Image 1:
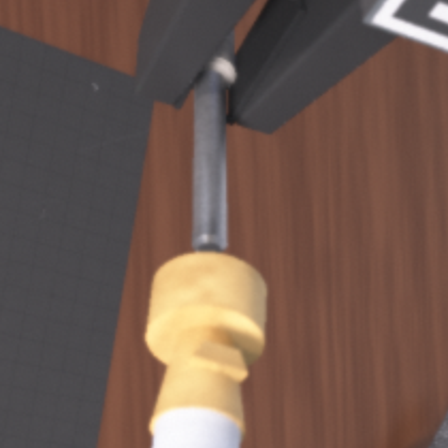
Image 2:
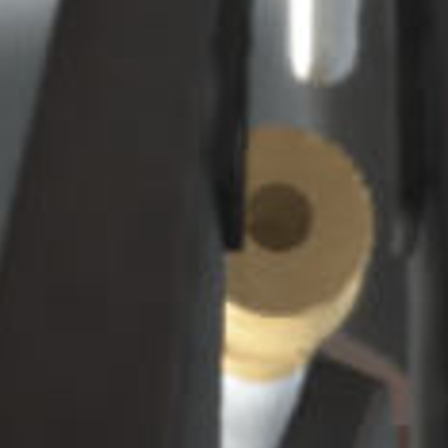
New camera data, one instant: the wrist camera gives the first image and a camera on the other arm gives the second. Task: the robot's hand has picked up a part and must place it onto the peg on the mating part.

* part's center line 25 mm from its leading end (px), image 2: (256, 327)
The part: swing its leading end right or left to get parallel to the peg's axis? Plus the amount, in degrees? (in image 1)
4 degrees left
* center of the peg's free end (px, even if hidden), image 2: (321, 56)
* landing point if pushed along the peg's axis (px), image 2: (275, 159)
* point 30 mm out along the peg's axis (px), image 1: (208, 436)
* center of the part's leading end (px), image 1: (209, 288)
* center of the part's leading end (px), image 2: (278, 217)
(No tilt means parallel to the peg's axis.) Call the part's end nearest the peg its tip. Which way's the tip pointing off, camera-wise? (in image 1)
Away from the camera.
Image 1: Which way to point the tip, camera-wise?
Toward the camera.
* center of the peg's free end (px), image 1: (209, 249)
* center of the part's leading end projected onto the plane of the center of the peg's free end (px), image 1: (209, 212)
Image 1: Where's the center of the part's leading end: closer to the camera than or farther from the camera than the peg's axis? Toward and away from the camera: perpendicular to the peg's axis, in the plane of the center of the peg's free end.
closer
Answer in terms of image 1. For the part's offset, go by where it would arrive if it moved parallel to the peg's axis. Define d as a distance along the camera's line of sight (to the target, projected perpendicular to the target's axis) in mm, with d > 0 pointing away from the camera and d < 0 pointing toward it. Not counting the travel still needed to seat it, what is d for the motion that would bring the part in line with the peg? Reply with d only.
8.5
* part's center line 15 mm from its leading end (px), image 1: (201, 384)
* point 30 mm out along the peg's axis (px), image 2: (319, 193)
